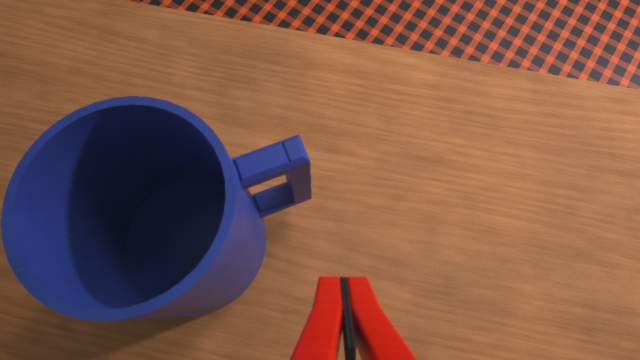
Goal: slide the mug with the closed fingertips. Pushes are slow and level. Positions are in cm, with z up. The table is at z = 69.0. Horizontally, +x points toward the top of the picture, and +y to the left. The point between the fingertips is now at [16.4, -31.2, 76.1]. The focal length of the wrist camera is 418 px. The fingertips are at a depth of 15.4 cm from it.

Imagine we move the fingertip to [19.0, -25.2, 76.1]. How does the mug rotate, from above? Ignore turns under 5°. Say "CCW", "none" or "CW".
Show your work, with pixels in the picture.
The push goes from [343, 288] to [186, 218].
In the picture, it goes mostly left.
The center of mass is at [184, 223]. Projected to the push's height, it's at [159, 207].
The push's line passes through the center of mass.
Pushing left, through the center of mass, slides it with almost no turn.
Answer: none
